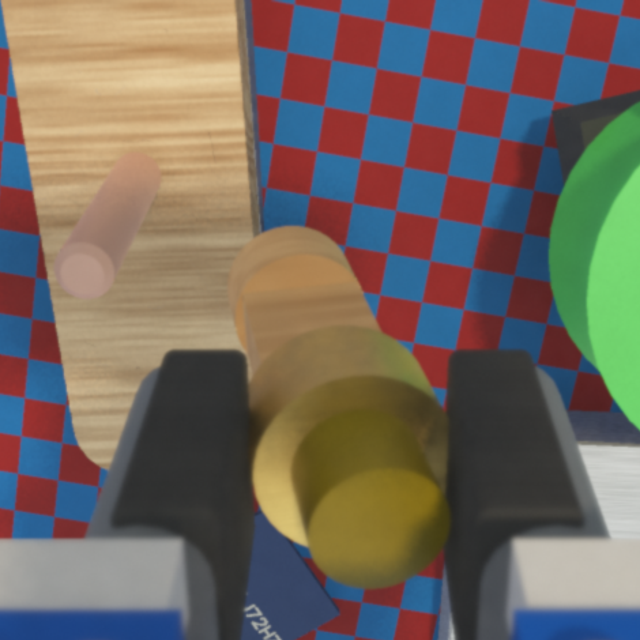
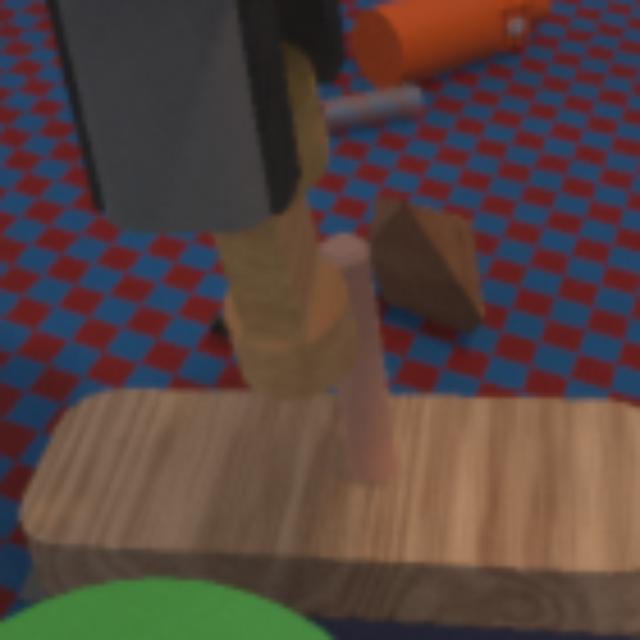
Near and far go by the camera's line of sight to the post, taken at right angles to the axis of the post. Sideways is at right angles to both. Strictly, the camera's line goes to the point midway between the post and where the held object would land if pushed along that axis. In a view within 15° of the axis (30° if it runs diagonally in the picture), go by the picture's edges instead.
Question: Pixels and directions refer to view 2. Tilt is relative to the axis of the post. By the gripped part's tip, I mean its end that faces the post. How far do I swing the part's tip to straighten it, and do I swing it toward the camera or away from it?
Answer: 10°, toward the camera
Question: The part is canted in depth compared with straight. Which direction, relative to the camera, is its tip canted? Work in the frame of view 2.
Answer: Away from the camera
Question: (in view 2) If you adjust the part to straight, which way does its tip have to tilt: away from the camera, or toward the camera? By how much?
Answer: Toward the camera, 10 degrees
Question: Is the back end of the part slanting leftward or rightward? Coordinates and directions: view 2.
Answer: It slants leftward.
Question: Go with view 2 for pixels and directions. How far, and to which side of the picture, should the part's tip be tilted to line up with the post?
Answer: 4° to the left
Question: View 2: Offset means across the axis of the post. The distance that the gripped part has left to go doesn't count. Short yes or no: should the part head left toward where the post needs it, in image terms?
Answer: No
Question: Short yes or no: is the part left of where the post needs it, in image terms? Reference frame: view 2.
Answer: Yes
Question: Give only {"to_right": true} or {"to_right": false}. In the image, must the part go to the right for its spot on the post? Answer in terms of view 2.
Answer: {"to_right": true}
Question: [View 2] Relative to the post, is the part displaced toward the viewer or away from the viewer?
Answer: Toward the viewer
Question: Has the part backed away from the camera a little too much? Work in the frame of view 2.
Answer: No
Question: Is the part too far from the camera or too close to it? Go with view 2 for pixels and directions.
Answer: Too close to the camera, by 29.4 mm.
